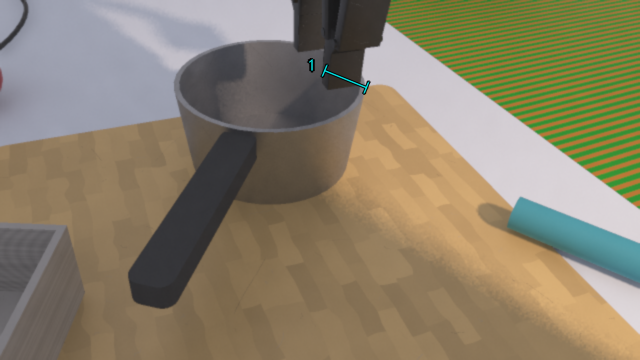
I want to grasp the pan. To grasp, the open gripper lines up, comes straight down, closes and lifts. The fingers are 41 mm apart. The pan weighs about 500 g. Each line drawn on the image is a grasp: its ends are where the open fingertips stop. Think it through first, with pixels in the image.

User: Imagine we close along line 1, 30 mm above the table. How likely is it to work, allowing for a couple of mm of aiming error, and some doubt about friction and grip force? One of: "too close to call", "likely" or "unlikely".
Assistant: Open fingertips: (324, 70) and (366, 87)
Way in: clear.
Between the pads: nothing. They close 13 mm to the side of it.
Answer: unlikely
